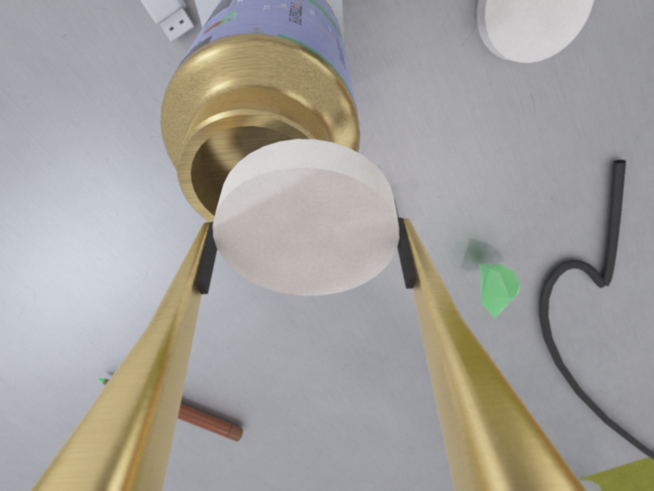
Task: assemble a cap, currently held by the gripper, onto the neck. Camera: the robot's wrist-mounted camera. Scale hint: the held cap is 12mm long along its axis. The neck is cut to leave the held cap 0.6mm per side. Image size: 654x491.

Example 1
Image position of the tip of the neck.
x=256, y=184

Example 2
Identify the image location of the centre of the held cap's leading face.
x=308, y=213

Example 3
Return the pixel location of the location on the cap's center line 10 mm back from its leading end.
x=306, y=237

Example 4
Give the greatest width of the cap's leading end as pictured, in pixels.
173 px

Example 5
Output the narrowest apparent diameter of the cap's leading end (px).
128 px

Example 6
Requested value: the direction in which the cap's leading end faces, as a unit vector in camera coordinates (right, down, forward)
[0.00, -0.74, 0.67]

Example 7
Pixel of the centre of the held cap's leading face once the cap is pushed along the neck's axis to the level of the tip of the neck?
x=308, y=202

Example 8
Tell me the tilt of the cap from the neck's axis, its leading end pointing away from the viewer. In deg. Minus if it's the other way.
-4

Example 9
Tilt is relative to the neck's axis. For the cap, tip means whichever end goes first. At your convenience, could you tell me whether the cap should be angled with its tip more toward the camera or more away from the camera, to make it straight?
Away

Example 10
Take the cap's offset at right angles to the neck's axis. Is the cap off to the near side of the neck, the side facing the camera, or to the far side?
far
